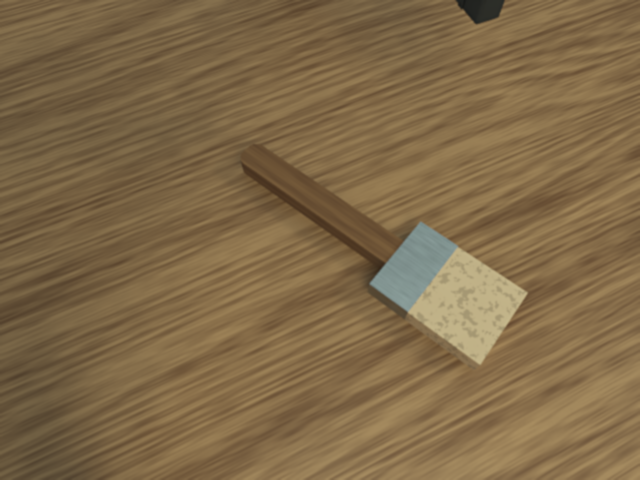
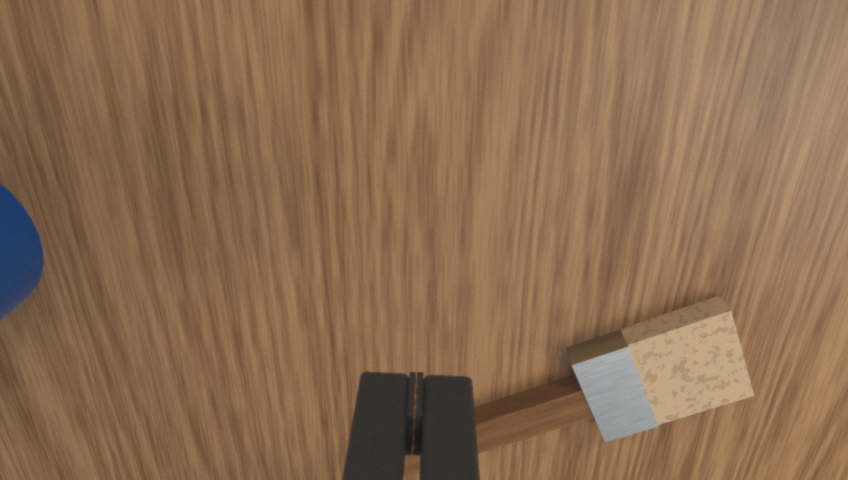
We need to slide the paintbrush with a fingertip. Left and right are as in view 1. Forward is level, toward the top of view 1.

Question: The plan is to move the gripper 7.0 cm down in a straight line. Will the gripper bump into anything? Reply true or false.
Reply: false
